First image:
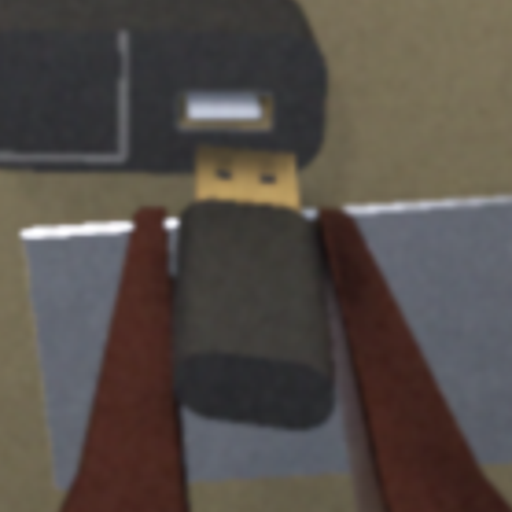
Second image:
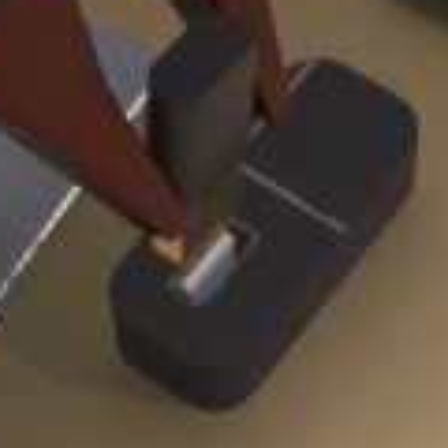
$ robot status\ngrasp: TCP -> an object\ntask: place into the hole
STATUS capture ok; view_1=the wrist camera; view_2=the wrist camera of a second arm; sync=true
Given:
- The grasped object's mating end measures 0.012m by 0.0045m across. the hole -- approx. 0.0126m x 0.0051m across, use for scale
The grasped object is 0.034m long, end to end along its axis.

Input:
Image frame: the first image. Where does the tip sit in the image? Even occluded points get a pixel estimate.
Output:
(243, 164)

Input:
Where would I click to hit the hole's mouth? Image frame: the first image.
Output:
(225, 111)

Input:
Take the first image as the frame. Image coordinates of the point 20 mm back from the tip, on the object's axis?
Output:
(248, 281)

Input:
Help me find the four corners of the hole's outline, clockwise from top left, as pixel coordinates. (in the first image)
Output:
(179, 93), (272, 94), (270, 128), (178, 127)

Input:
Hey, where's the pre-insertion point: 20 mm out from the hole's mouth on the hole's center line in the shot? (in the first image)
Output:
(247, 210)

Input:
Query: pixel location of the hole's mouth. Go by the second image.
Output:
(212, 261)

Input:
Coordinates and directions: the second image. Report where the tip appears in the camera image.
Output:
(195, 226)

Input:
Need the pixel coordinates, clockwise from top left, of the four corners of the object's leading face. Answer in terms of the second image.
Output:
(210, 187), (238, 204), (180, 266), (152, 247)

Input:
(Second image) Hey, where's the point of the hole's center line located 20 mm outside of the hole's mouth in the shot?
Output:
(205, 182)

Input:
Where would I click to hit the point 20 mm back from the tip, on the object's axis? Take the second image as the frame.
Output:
(199, 129)

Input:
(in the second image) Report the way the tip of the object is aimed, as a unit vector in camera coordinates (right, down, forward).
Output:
[-0.08, 0.60, 0.79]

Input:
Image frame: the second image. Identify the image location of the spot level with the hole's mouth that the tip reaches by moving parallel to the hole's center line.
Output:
(199, 262)

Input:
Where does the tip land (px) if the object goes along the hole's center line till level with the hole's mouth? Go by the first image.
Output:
(233, 119)

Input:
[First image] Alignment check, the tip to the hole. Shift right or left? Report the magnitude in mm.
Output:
0.8 mm left

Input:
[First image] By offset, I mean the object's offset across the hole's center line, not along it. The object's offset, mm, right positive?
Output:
0.8 mm

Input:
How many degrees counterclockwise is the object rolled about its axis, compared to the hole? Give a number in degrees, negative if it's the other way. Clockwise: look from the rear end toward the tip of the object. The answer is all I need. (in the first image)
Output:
-1

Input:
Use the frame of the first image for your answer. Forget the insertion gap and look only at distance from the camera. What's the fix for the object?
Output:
Move it toward the camera.

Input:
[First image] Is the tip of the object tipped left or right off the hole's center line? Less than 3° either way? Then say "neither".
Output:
right

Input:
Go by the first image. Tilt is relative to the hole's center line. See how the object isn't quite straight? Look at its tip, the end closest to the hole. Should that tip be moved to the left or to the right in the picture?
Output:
Left

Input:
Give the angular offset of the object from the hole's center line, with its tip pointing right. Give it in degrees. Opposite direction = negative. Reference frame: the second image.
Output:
-4

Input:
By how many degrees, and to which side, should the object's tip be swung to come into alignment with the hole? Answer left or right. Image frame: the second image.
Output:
4 degrees, right
